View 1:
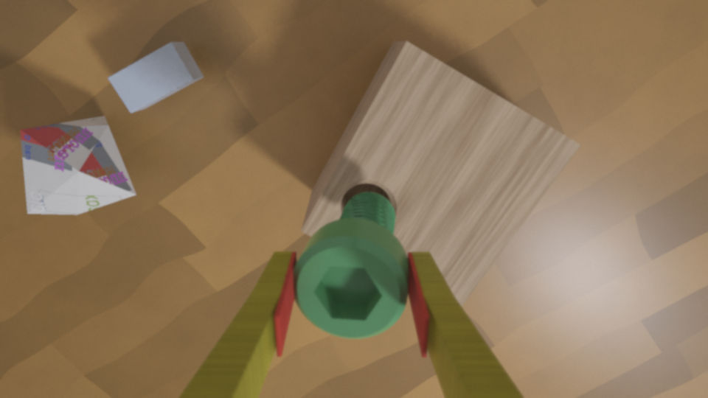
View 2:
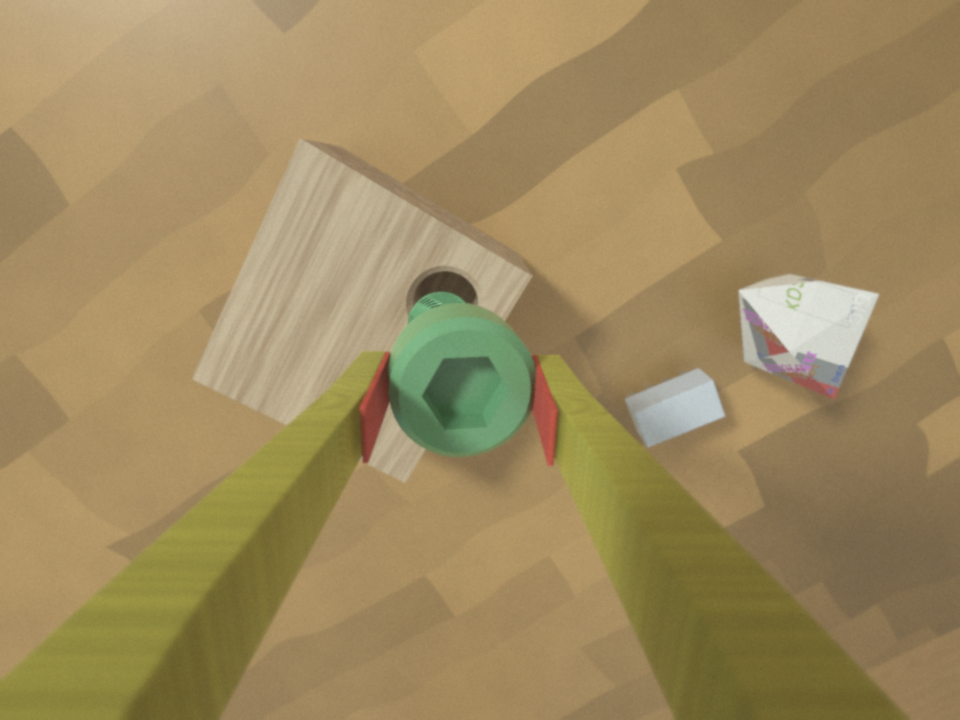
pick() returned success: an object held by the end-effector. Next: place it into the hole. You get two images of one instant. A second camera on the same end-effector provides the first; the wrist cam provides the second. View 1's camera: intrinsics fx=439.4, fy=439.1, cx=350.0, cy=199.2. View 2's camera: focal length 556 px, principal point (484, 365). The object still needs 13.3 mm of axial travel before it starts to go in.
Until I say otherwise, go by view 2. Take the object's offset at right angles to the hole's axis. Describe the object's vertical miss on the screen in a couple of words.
Too far down

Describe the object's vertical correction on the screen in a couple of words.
Move it up

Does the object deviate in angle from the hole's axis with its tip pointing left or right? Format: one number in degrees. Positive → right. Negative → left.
-8

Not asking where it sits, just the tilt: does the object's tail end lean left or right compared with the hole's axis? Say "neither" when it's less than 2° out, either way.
Right

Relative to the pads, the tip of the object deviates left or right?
Left

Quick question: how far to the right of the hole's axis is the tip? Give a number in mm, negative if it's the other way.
-0.9

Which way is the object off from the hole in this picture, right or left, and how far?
Left, 0.9 mm
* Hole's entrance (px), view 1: (366, 209)
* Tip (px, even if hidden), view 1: (369, 215)
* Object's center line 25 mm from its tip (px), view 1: (361, 244)
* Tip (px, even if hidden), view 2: (440, 323)
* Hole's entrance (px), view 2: (445, 305)
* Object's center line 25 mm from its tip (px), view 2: (450, 349)
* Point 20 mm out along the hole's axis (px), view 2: (442, 321)
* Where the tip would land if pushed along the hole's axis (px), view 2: (442, 312)
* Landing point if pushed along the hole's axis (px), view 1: (368, 203)

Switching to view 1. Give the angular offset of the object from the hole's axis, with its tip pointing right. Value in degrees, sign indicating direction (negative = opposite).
+8

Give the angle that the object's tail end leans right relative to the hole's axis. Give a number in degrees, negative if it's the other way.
-8

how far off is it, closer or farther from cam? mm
closer, 2.4 mm

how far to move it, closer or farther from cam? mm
farther, 2.4 mm
